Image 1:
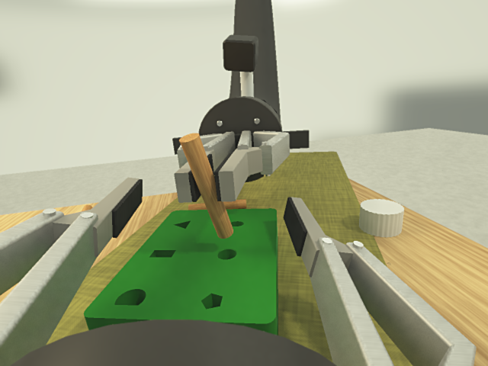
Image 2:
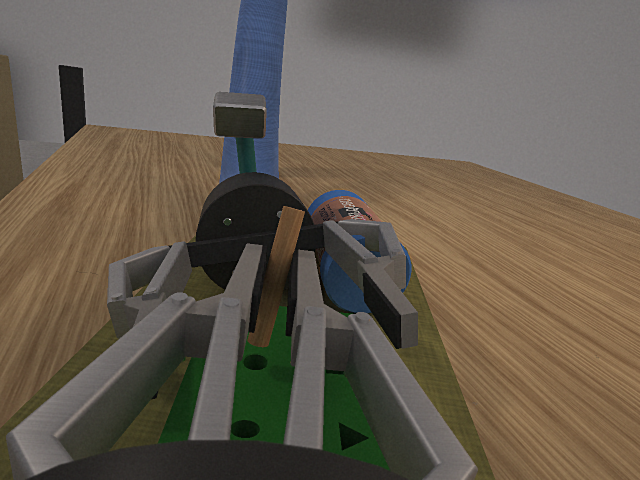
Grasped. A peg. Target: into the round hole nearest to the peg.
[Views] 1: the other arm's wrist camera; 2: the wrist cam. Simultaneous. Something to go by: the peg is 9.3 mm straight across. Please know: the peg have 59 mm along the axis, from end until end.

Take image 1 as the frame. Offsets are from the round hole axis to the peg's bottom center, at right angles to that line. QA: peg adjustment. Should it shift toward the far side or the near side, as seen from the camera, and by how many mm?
Near side, 2.5 mm

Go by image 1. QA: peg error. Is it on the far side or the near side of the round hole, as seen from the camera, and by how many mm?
Far side, 2.5 mm

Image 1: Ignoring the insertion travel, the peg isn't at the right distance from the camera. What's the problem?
It's too far from the camera.

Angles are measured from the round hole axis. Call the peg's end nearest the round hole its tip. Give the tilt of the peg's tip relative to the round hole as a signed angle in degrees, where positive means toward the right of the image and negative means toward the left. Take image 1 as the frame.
+11°

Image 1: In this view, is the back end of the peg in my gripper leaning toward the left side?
Yes

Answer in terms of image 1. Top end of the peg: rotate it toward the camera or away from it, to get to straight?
Away
